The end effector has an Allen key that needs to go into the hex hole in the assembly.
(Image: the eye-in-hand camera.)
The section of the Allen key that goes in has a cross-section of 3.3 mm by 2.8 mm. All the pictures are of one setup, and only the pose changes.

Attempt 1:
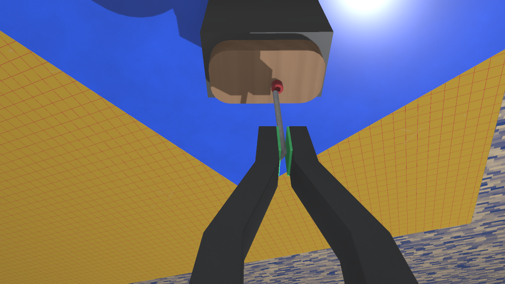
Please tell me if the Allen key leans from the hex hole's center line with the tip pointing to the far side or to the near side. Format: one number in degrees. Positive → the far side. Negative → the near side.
-17
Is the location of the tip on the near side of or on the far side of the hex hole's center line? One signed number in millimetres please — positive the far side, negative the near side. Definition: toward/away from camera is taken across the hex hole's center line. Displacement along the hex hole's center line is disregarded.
0
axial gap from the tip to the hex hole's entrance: 2 mm

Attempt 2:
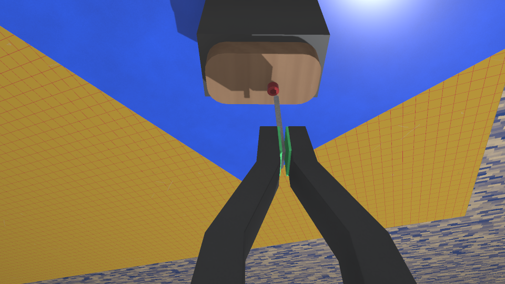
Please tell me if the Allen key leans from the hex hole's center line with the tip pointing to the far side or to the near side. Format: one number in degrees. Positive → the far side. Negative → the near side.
-6
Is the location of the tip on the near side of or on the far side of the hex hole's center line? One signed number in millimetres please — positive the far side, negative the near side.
3
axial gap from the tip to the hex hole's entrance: 2 mm

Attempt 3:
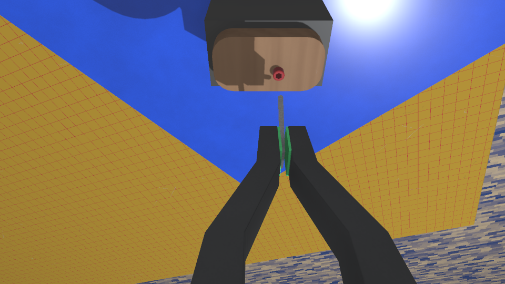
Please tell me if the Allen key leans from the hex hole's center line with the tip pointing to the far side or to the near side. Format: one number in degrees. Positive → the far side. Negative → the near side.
-11
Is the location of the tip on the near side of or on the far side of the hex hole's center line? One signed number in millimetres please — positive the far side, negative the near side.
8
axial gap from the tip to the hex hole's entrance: 11 mm

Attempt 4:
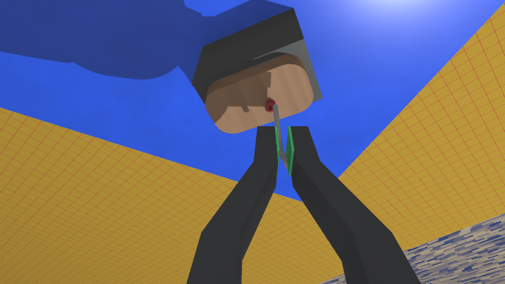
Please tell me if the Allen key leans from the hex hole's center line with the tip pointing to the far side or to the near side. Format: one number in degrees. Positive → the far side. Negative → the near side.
0
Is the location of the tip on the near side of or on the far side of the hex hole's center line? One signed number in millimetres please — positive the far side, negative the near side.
-2
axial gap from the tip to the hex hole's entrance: 2 mm

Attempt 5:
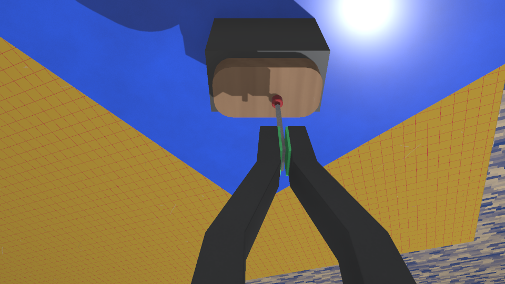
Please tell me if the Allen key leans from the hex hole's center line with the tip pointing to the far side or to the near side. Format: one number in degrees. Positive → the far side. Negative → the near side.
0
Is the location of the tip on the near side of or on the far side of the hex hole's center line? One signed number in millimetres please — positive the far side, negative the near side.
0
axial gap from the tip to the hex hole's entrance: 2 mm

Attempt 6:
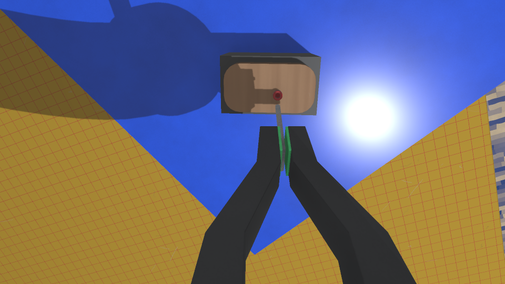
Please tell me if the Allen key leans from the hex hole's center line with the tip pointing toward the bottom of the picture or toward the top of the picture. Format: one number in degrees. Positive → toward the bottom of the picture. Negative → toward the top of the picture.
-21
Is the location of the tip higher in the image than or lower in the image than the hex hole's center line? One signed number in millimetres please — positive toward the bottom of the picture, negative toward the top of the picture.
0
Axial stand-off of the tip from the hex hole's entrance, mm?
Can't tell exactly from nearly end-on: about 20 to 43 mm. A look from the side would settle it.
